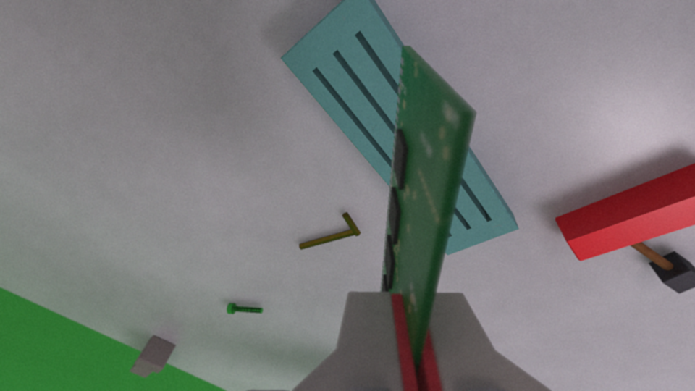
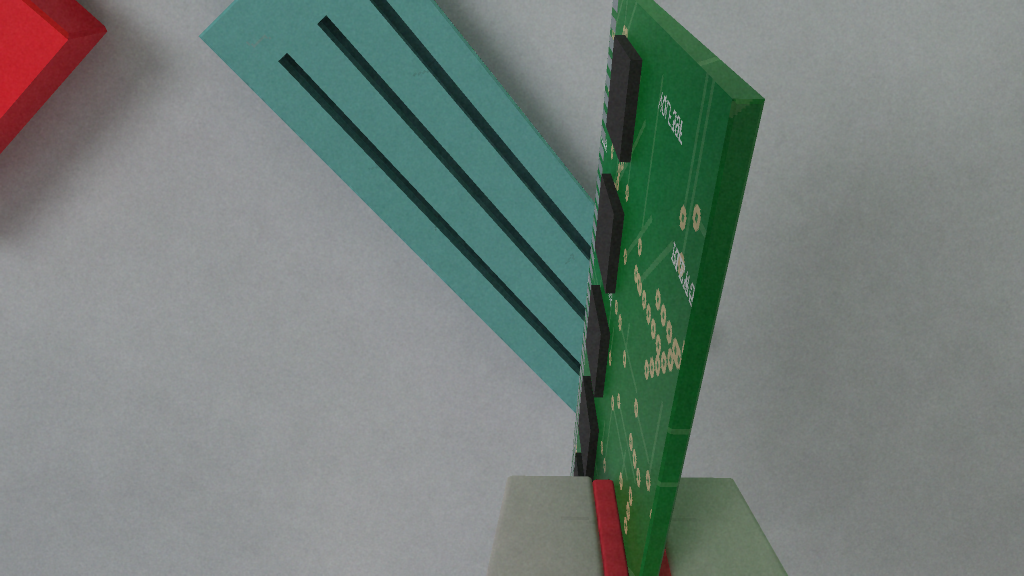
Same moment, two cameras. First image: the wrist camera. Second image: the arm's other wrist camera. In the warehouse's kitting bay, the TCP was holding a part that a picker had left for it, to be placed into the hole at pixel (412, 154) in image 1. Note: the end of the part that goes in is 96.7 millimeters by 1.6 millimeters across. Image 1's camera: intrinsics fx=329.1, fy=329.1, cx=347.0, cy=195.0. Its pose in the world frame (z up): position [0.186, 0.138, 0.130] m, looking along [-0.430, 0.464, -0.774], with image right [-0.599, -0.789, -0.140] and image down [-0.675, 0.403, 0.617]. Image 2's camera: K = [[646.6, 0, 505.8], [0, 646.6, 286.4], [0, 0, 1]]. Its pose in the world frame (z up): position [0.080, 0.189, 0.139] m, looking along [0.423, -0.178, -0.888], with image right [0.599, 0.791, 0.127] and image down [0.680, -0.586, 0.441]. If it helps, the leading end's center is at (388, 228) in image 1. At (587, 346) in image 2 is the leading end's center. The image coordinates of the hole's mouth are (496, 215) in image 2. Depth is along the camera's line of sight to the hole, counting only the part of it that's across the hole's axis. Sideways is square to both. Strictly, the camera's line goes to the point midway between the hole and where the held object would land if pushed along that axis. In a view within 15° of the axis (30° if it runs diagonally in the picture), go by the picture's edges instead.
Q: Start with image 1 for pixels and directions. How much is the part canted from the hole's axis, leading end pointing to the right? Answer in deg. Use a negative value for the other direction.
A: -8.1
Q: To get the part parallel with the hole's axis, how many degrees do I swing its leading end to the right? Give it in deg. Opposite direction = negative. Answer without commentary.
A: +8.1
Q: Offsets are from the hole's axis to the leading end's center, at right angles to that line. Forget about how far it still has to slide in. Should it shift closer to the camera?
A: No
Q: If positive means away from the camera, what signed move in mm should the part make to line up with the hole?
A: +3.7 mm
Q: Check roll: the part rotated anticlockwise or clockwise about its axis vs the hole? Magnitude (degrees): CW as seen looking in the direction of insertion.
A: Clockwise, 39.0°
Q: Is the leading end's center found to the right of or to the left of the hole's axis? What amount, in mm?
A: Left, 7.5 mm
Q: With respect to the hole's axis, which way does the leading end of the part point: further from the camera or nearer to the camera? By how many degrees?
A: Further, 5.4°
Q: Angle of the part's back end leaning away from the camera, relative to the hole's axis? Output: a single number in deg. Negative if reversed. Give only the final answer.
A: -5.4
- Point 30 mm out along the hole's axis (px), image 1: (413, 201)
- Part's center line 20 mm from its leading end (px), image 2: (604, 449)
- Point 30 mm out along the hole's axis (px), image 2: (517, 278)
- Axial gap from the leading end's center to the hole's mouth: 47.5 mm
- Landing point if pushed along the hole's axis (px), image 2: (533, 228)
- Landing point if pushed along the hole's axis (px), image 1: (393, 146)
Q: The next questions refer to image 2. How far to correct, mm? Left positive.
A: 6.2 mm
